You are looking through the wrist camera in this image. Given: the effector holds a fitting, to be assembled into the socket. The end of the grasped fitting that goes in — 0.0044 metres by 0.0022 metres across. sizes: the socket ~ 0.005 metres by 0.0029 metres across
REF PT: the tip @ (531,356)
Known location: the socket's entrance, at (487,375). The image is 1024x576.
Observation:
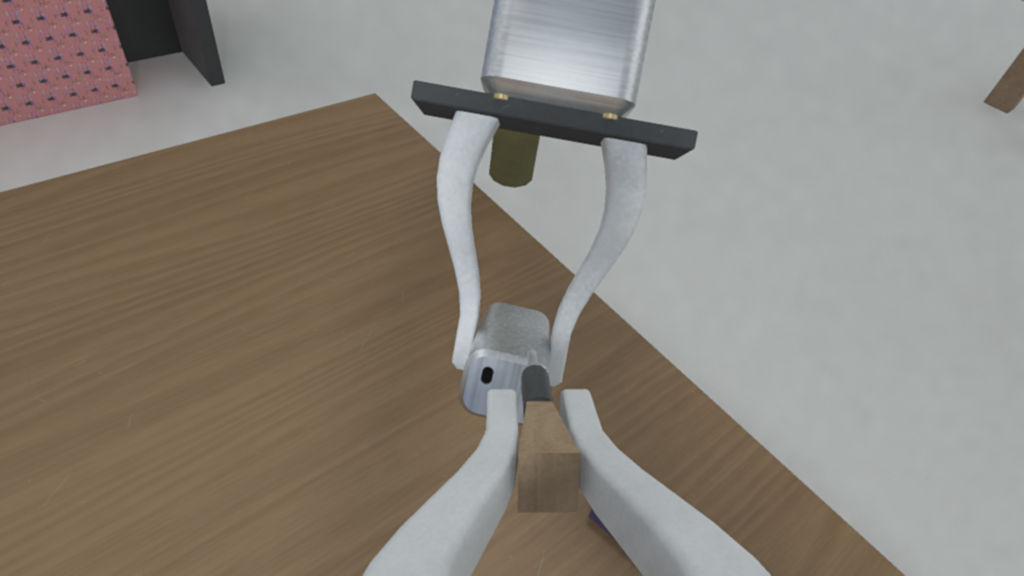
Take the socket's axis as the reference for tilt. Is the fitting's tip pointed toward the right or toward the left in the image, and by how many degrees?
Toward the left, 5°
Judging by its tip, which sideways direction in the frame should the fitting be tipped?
Right
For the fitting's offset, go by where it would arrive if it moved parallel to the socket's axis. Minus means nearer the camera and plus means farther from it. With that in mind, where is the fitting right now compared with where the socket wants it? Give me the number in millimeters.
-15.3 mm
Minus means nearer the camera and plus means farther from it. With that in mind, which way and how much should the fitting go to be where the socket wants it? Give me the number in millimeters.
+15.3 mm
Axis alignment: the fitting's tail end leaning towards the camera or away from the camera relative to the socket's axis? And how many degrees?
Away, 1°
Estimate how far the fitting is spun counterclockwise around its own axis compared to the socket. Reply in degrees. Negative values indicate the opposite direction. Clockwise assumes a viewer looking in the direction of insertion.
12
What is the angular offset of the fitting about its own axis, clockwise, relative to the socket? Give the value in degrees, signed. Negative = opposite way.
-12
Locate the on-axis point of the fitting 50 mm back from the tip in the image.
(545,464)
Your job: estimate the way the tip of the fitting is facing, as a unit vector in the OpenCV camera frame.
[-0.02, -0.27, 0.96]
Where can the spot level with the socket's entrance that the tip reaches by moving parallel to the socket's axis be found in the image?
(533,332)
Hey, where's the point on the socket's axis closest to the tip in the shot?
(479,404)
